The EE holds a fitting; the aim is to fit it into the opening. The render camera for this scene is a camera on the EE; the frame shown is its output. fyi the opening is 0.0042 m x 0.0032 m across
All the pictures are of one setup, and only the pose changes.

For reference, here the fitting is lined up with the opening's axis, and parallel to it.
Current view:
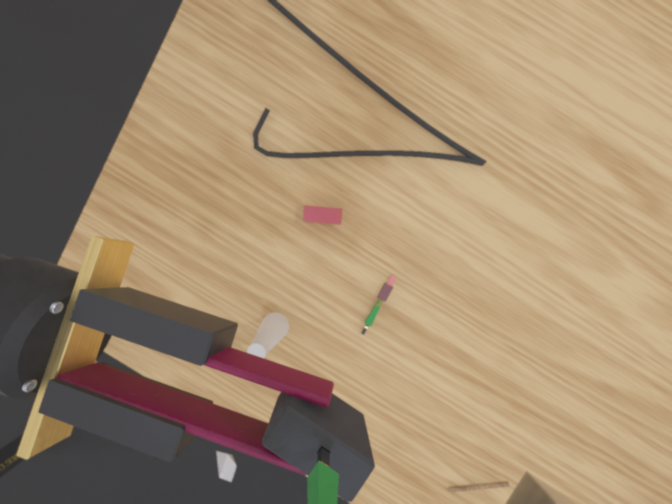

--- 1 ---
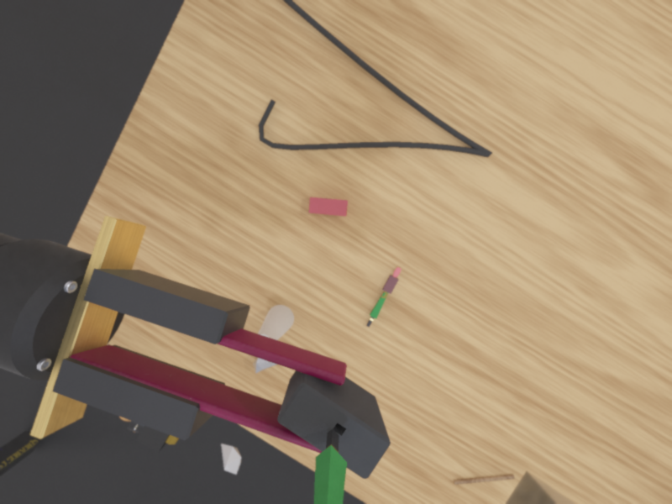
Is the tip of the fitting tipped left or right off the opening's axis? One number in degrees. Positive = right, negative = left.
3.9
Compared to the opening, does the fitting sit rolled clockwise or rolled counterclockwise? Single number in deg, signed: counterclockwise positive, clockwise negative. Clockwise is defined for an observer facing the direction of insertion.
-15.5
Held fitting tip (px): x=333, y=433
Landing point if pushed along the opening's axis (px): x=333, y=433
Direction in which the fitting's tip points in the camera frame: [0.04, -0.13, 0.99]
